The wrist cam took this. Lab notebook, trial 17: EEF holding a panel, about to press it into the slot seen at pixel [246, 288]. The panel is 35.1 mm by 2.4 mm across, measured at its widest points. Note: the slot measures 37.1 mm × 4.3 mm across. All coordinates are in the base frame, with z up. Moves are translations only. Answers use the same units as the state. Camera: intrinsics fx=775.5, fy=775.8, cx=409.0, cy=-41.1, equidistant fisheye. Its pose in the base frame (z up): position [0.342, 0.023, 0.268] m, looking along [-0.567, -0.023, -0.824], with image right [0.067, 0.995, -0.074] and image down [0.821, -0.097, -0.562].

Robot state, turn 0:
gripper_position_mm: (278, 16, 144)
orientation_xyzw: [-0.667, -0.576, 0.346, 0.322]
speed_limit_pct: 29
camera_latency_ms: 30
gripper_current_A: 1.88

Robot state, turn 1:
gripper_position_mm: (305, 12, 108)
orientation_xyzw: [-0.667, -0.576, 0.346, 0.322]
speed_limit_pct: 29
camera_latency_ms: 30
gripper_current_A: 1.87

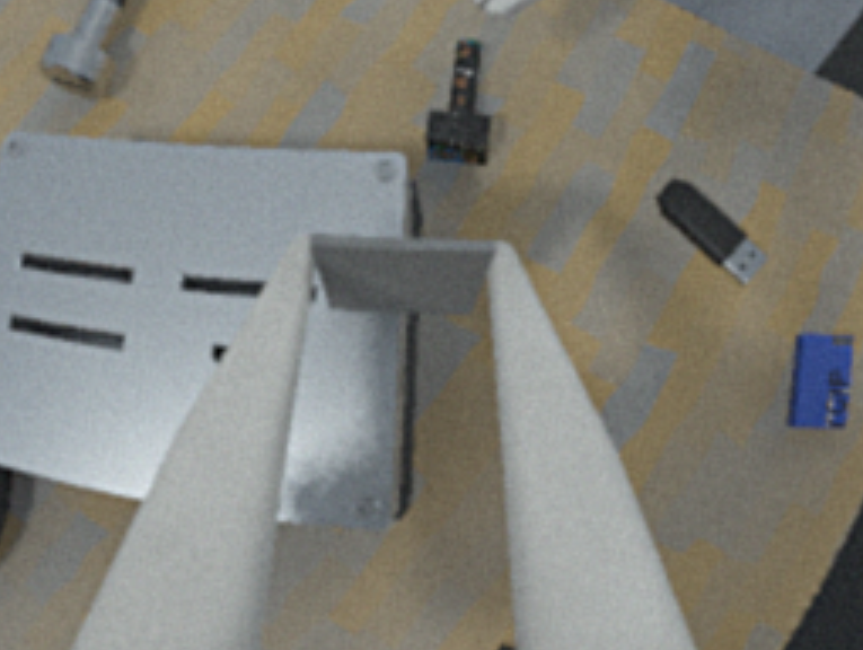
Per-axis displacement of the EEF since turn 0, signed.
(27, -4, -36)

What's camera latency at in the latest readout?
30 ms

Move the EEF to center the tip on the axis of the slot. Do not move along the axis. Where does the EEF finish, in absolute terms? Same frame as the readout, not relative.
(297, -28, 108)
